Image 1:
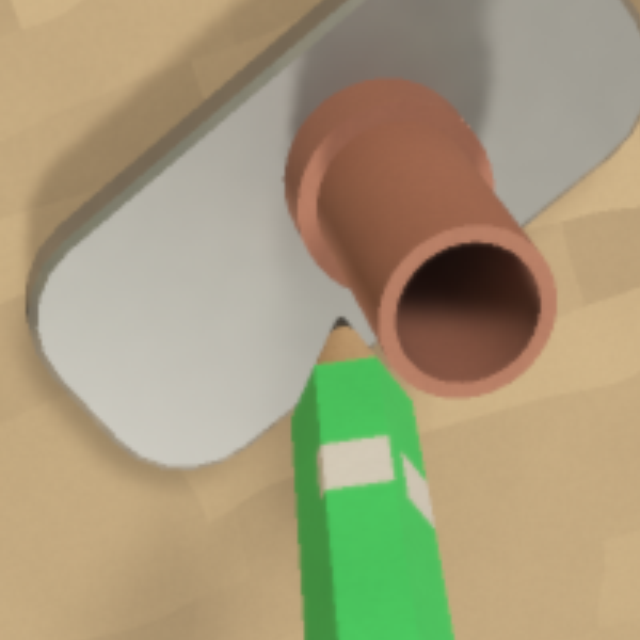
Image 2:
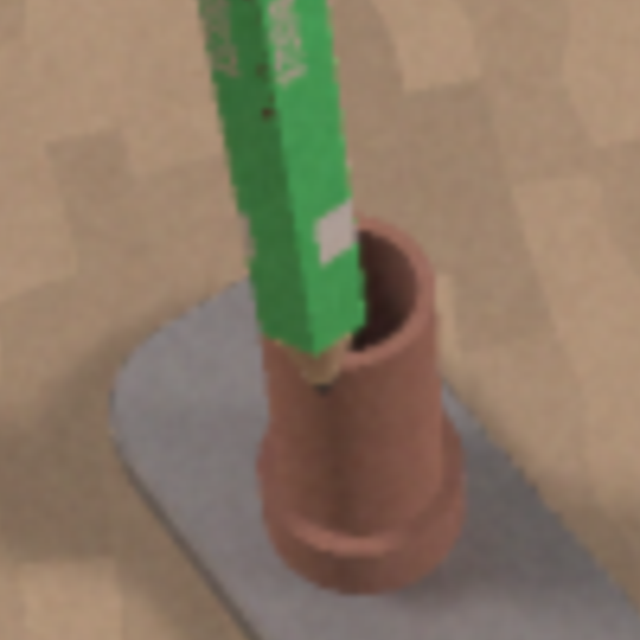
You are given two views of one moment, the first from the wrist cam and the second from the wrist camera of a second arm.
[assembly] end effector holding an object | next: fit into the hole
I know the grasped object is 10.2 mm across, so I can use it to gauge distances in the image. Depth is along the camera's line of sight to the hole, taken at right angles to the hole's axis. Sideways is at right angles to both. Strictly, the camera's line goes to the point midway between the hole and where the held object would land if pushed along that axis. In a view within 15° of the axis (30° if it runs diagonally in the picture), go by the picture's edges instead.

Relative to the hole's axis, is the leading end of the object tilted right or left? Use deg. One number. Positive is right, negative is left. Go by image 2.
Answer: 1
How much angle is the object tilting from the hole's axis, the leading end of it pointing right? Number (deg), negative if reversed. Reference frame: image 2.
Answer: 1
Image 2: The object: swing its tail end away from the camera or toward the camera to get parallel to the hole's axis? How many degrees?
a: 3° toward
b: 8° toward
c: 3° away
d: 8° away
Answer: d
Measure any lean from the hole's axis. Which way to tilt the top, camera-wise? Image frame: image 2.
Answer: Away from the camera.
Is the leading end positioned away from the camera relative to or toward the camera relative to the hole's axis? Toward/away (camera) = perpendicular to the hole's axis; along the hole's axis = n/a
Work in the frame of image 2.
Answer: toward
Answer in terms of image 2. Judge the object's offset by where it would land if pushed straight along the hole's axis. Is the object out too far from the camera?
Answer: No
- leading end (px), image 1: (341, 322)
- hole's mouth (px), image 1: (468, 313)
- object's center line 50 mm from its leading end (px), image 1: (372, 587)
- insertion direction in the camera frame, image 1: [-0.14, -0.53, 0.83]
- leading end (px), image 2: (324, 390)
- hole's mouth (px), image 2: (345, 289)
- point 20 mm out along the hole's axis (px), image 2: (334, 165)
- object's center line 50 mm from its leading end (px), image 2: (284, 131)
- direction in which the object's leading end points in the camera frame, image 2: [0.04, 0.52, 0.85]
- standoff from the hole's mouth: 0.0026 m
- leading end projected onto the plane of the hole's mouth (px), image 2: (325, 405)
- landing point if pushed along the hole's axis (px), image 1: (335, 311)
